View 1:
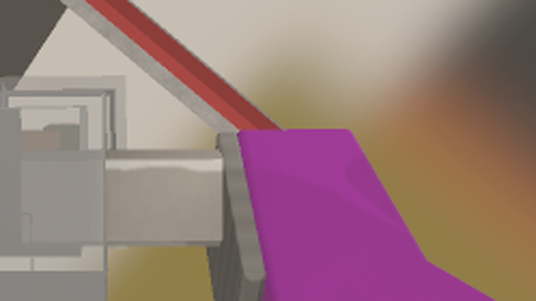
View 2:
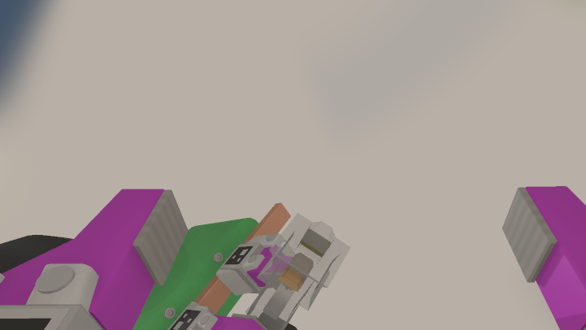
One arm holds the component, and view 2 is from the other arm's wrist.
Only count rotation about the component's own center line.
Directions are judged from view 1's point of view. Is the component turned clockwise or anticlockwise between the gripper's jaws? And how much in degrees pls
0°
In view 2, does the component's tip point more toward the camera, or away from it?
Toward
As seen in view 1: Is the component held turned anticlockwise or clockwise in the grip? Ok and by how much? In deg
0°
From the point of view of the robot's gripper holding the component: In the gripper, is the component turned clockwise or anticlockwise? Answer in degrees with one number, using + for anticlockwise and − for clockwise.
0
